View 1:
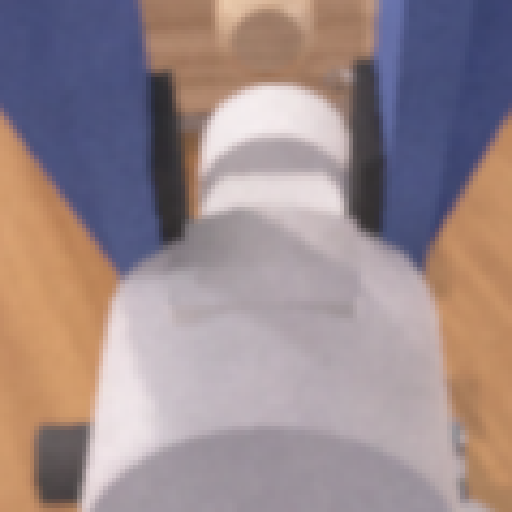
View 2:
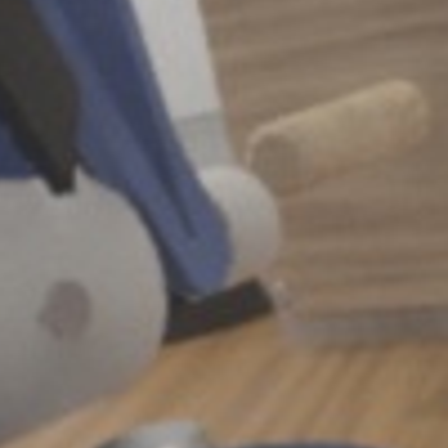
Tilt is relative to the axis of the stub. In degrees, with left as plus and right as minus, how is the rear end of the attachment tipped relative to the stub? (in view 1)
+3°
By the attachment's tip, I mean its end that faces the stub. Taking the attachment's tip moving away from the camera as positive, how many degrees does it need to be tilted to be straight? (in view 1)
-2°
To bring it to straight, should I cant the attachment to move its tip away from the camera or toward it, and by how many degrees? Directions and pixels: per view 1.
Tip toward the camera, 2°
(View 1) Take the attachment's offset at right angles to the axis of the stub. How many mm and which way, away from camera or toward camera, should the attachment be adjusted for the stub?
6.6 mm toward the camera.
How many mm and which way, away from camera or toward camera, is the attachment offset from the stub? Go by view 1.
6.6 mm away from the camera.
